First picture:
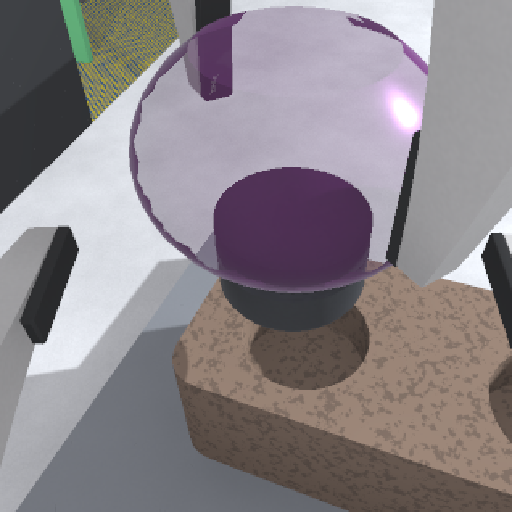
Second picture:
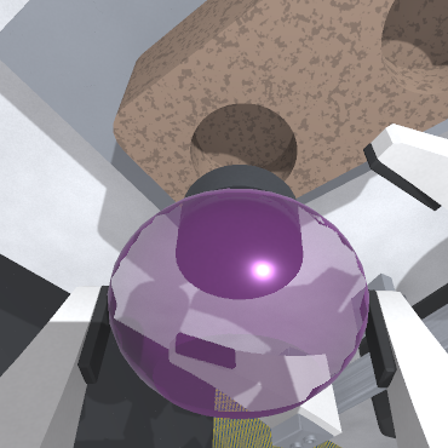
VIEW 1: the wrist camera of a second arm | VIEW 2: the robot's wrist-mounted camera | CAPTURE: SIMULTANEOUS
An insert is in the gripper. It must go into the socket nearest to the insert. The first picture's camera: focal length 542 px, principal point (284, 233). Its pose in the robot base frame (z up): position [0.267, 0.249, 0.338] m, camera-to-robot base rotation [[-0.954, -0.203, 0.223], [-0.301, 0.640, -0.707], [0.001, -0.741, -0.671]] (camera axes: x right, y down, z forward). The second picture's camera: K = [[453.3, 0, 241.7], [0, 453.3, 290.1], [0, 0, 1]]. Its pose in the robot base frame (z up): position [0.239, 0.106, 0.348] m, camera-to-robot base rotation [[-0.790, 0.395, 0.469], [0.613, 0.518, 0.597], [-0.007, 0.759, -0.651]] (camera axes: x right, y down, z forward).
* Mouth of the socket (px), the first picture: (305, 333)
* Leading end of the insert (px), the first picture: (292, 277)
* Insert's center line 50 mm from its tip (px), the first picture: (294, 64)
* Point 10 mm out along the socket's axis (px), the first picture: (306, 307)
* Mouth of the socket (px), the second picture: (243, 154)
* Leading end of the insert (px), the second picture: (240, 211)
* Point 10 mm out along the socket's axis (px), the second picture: (243, 174)
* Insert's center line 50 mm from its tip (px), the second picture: (237, 368)
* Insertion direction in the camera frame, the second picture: [0.01, -0.76, 0.65]
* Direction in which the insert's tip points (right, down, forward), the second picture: [0.01, -0.76, 0.65]
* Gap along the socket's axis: 22.1 mm
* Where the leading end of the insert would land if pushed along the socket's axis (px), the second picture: (240, 165)
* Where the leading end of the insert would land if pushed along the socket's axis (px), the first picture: (291, 337)

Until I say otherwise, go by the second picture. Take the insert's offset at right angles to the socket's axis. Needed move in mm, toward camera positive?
3.8 mm

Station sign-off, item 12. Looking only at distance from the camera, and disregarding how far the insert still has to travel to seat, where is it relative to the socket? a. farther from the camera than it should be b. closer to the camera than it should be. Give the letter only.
a

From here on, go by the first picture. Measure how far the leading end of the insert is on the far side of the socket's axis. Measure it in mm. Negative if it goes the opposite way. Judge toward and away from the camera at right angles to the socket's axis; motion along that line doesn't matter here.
-1.6
